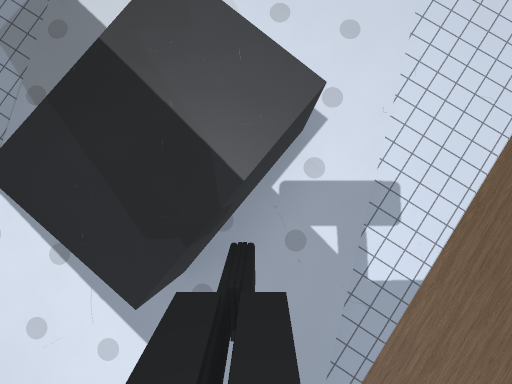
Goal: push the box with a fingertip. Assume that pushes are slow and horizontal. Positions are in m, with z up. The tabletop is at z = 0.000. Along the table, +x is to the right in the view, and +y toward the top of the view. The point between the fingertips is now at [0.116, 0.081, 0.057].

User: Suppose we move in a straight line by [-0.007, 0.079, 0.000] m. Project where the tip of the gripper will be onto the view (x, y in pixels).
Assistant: [230, 108]

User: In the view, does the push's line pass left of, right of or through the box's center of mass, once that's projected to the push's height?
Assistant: Right of it

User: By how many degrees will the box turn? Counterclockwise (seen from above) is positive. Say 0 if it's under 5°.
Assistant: 29

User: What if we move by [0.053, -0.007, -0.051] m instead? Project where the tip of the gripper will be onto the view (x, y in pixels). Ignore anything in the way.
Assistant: [326, 259]
